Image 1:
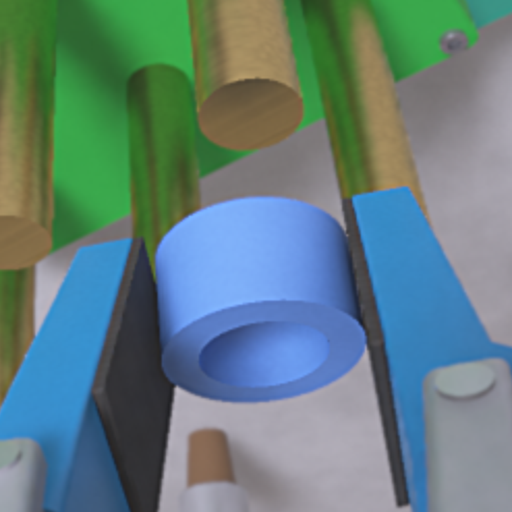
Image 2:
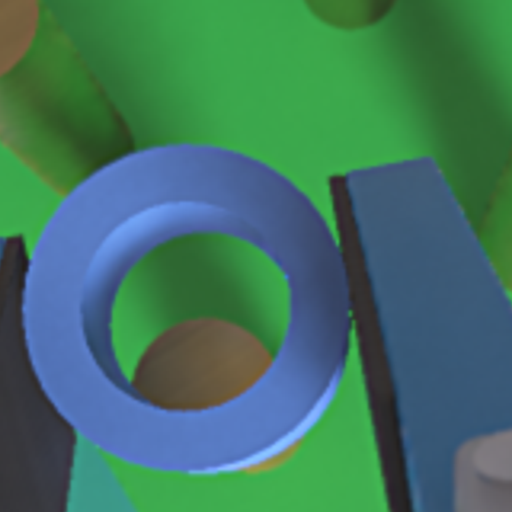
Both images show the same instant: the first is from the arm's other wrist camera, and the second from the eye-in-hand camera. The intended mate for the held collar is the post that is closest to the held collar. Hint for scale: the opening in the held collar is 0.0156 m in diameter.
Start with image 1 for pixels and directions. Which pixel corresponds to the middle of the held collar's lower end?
[252, 255]

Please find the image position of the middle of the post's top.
[251, 115]

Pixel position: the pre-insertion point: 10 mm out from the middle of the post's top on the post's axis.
[259, 173]

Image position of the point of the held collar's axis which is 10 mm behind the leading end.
[260, 324]

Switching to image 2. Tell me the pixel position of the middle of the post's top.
[204, 393]

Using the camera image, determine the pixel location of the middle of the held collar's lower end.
[204, 324]

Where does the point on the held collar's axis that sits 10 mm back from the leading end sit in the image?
[191, 312]

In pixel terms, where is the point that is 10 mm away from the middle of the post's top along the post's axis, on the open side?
[193, 387]

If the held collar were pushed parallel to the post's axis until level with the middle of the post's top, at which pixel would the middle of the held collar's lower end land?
[225, 344]

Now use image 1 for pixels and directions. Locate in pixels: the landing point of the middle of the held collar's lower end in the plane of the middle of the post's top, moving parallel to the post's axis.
[237, 139]

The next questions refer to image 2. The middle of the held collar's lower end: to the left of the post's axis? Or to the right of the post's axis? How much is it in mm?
2.0 mm right

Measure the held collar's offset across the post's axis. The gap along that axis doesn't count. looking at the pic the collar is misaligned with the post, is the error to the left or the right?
to the right

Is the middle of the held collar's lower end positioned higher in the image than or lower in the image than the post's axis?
higher

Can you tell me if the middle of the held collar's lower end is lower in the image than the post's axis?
no
